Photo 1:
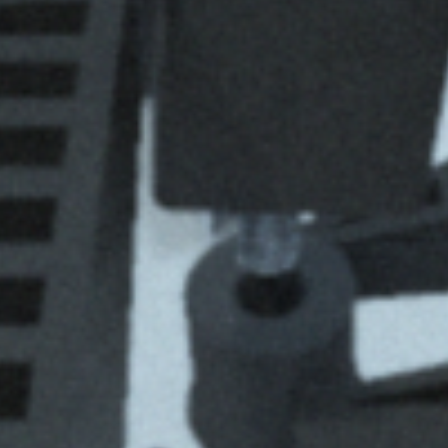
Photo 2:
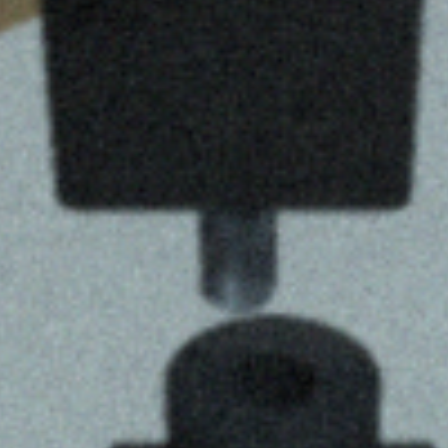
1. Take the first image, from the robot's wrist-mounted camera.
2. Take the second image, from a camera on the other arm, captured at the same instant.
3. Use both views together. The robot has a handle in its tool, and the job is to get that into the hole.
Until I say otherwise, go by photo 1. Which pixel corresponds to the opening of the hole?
(269, 289)
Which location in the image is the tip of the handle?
(266, 251)
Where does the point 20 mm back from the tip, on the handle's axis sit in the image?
(279, 140)
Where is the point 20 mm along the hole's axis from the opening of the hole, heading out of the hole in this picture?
(263, 186)
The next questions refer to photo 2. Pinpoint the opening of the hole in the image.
(272, 377)
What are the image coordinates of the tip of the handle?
(238, 288)
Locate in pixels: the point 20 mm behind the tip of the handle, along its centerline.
(236, 132)
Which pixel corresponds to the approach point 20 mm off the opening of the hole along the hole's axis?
(272, 218)
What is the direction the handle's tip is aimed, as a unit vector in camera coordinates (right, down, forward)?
[-0.02, 0.69, 0.73]
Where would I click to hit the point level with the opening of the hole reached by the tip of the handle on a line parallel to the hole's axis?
(239, 377)
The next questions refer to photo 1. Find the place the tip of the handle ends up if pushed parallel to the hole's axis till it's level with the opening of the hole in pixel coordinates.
(269, 309)
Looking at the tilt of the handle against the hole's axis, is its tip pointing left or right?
left
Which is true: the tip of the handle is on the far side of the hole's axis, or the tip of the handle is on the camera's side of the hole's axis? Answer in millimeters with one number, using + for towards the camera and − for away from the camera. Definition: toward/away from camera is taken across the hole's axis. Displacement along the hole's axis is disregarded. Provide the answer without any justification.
3.5
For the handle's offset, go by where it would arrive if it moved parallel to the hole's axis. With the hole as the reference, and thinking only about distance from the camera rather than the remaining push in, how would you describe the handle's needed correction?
Further from the camera
